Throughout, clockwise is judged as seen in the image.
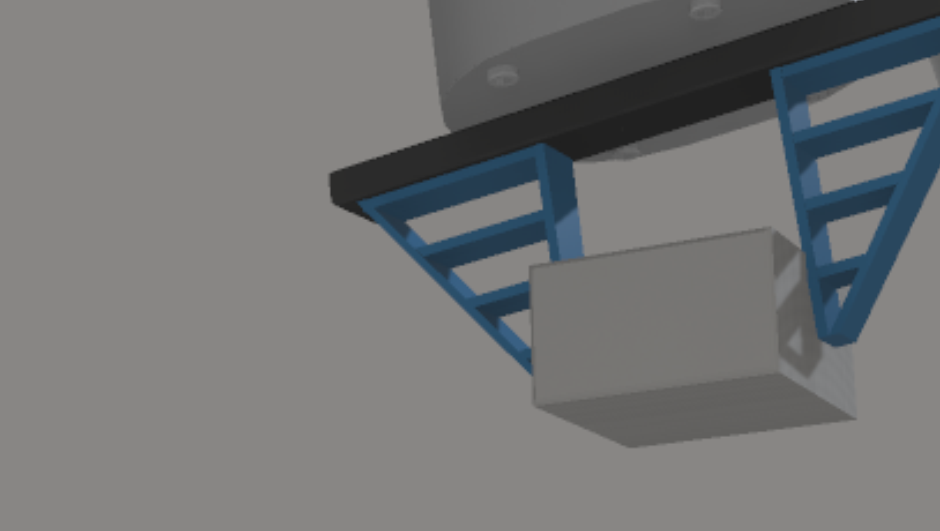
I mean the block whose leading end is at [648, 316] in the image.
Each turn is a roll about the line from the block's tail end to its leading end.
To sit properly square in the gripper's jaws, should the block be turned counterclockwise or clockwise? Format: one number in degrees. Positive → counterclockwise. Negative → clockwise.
5.9
